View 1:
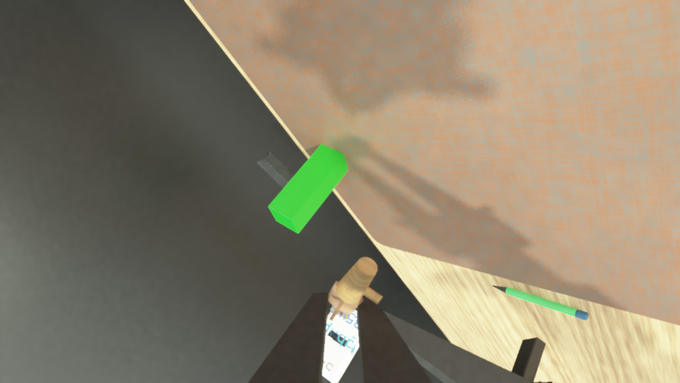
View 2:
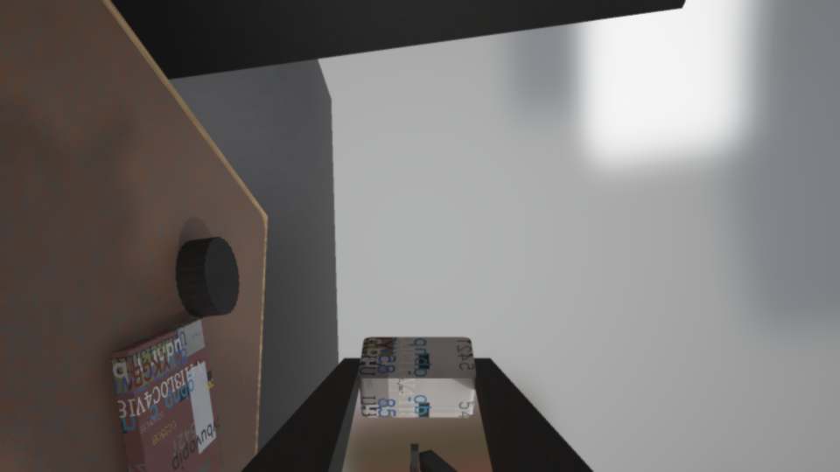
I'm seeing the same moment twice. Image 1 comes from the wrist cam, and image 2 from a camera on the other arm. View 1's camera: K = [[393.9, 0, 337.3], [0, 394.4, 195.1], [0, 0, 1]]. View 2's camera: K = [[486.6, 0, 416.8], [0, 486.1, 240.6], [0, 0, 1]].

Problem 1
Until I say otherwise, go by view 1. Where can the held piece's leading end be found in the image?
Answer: [335, 309]

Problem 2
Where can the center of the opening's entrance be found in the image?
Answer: [333, 334]

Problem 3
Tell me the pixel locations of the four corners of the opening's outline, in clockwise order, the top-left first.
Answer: [331, 329], [338, 334], [334, 339], [327, 334]

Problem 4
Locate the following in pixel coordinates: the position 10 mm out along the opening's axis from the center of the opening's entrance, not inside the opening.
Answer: [332, 327]

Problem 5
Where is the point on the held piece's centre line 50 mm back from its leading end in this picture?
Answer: [365, 268]

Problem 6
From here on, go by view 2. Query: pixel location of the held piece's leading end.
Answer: [414, 446]

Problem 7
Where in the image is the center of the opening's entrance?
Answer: [422, 392]

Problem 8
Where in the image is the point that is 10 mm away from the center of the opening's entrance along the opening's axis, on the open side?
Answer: [422, 415]

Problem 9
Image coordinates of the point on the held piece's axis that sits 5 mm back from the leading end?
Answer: [414, 459]

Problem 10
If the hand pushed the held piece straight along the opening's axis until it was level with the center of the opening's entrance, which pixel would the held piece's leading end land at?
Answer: [414, 392]

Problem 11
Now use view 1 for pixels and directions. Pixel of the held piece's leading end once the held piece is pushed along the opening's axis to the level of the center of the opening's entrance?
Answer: [335, 329]

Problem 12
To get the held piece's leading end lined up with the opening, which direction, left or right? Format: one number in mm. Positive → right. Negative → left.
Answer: -1

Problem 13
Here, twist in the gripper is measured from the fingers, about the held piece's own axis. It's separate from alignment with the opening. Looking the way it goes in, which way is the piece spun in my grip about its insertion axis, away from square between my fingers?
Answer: Clockwise

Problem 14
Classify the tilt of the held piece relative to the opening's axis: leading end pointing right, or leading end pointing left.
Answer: left

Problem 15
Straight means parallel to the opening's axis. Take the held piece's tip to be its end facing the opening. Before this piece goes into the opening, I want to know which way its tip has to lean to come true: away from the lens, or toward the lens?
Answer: Toward the lens

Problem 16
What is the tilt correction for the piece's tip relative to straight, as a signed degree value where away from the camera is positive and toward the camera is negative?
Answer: -7°

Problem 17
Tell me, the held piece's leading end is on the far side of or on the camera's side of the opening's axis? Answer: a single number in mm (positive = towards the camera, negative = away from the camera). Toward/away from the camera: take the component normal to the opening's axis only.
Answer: -2

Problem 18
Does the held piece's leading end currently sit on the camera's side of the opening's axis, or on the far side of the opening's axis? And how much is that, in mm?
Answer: far side, 2 mm
